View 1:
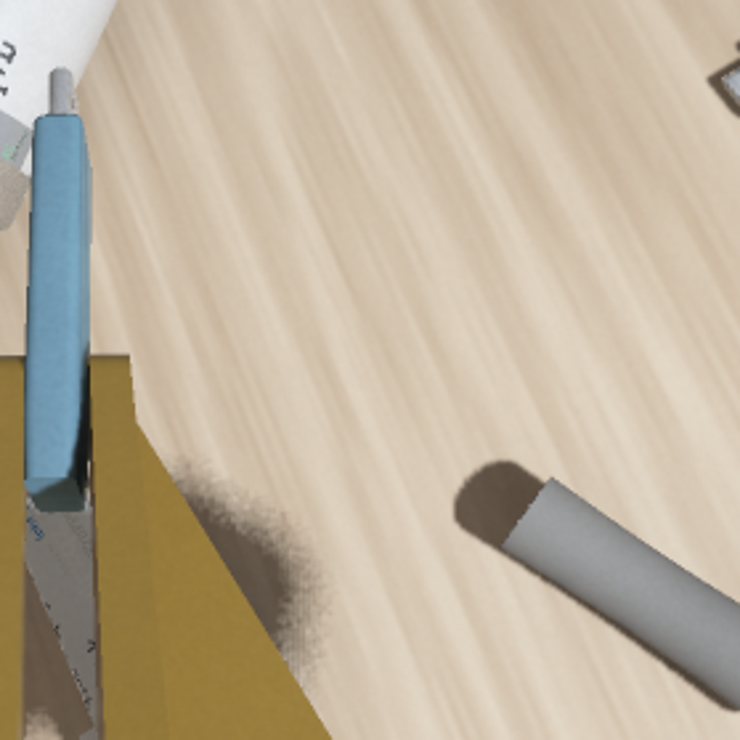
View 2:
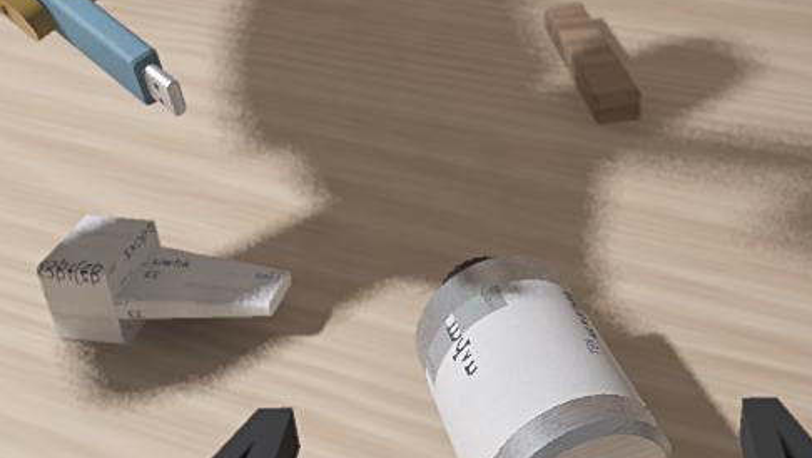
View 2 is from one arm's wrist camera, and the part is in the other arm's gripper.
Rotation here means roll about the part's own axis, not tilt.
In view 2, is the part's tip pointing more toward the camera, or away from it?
Toward
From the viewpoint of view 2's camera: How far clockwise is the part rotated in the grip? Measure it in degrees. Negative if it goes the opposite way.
6.5
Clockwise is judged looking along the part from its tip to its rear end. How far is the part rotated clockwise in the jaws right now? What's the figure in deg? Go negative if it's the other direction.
6.5
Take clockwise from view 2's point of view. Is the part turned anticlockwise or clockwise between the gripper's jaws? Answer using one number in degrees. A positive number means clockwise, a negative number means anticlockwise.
6.5
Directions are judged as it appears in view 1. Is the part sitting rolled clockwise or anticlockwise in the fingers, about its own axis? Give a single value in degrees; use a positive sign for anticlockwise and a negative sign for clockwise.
6.5
